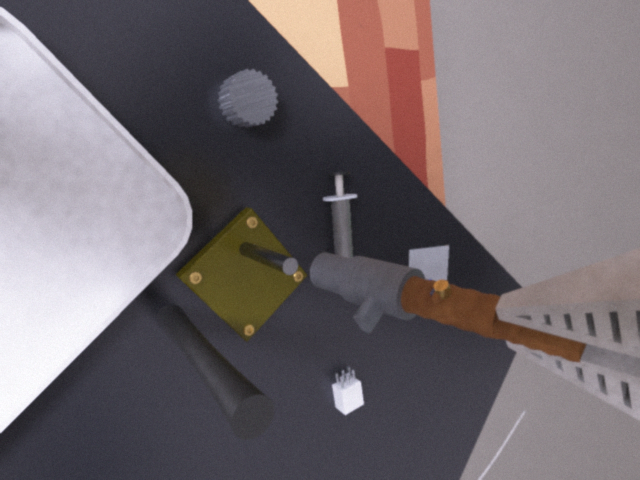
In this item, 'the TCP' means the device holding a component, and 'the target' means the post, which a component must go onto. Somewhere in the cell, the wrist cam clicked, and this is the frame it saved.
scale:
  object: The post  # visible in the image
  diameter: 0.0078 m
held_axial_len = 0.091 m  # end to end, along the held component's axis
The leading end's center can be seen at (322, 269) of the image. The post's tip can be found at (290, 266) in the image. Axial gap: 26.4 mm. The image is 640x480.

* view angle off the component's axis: 47 degrees
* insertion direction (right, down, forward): [-0.54, -0.13, 0.83]
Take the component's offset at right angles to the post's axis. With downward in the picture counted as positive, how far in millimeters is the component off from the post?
-3.3 mm
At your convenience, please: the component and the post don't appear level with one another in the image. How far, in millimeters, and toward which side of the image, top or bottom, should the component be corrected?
Toward the bottom, 3.3 mm
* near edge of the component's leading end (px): (310, 265)
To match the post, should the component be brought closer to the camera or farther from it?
Farther
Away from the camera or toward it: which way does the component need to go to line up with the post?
away
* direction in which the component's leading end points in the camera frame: [-0.70, -0.14, 0.70]
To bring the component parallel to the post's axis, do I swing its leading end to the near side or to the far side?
far side
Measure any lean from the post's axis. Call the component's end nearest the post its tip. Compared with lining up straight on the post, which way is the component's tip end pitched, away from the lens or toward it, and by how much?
Toward the lens, 11°
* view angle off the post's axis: 31 degrees
